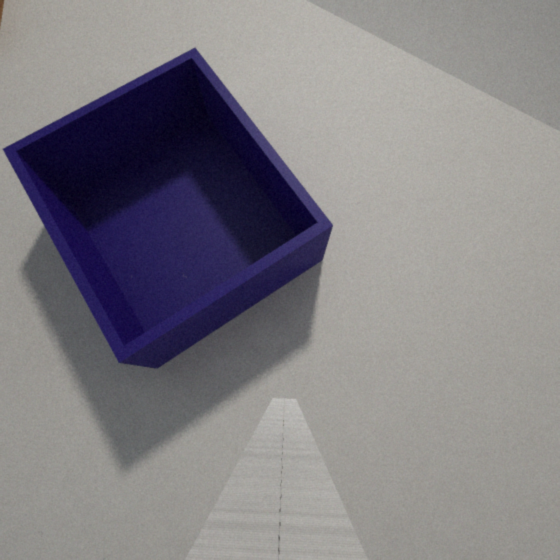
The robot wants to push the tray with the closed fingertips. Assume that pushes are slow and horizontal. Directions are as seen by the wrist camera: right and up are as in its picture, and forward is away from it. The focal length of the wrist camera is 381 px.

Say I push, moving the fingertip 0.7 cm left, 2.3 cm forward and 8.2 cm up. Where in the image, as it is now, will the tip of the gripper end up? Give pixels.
(265, 182)

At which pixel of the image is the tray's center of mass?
(179, 214)

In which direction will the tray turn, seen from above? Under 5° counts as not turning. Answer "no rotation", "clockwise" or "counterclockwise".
counterclockwise

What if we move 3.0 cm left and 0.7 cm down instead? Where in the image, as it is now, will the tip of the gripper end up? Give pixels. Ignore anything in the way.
(191, 434)

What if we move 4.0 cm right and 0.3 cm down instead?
(403, 422)

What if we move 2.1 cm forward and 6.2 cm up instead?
(283, 233)

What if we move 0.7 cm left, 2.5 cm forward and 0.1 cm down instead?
(266, 392)

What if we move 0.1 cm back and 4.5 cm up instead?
(283, 277)

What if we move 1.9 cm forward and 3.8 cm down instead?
(283, 494)
